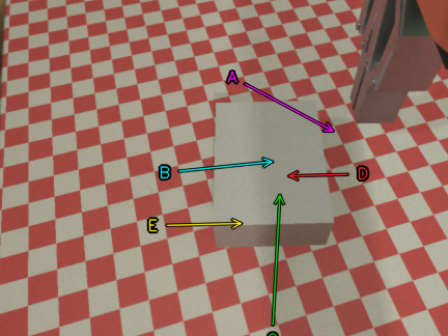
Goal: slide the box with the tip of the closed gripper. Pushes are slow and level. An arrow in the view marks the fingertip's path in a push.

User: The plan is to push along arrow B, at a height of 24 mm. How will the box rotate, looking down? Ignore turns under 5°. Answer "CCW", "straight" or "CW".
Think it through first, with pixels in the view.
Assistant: The push goes from (179, 171) to (271, 161).
In the view, it goes mostly right.
The center of mass is at (268, 170). Projected to the push's height, it's at (269, 162).
The push's line passes through the center of mass.
Pushing right, through the center of mass, slides it with almost no turn.
Answer: straight
